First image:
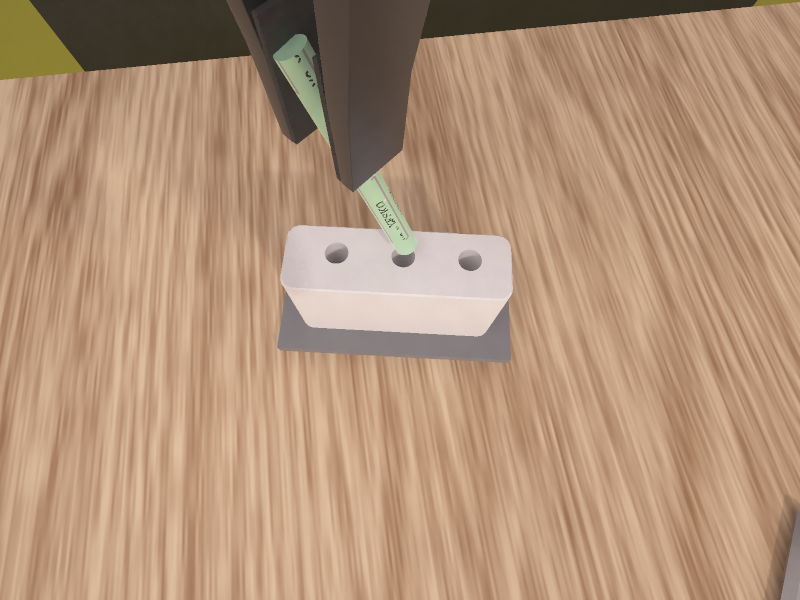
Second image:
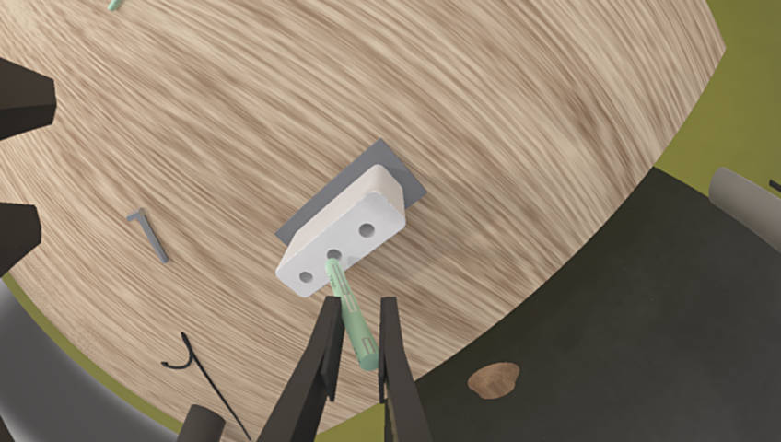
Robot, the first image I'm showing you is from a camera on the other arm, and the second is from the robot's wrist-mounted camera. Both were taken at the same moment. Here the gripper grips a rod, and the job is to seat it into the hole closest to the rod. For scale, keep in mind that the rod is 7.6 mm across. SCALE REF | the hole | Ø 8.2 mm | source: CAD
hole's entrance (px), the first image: (403, 256)
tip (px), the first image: (406, 245)
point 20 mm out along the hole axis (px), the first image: (404, 226)
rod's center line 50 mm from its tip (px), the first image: (337, 129)
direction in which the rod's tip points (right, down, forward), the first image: [0.33, 0.44, 0.83]
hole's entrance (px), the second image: (334, 255)
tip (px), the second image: (332, 265)
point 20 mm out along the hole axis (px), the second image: (327, 279)
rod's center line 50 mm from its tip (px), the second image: (355, 323)
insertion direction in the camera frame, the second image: [0.00, -0.46, 0.89]
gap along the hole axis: 6.6 mm
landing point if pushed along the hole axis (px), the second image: (334, 257)
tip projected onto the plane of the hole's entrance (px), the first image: (405, 254)
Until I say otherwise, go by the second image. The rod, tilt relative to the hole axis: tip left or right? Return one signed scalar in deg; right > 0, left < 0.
-15
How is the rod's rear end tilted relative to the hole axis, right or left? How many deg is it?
right, 15°
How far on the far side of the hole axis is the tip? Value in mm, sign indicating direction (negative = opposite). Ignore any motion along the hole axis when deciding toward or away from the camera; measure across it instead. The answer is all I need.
1.2
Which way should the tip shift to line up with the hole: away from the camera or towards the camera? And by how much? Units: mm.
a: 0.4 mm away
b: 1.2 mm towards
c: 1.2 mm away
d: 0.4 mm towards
b
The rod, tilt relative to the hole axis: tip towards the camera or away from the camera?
away
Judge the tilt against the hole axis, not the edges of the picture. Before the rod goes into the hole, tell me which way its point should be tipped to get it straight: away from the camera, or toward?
Toward
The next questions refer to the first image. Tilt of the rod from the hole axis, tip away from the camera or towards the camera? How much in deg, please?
towards, 6°
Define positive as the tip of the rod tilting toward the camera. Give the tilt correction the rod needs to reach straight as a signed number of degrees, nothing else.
-6
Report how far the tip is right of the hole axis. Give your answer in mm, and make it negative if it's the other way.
0.8
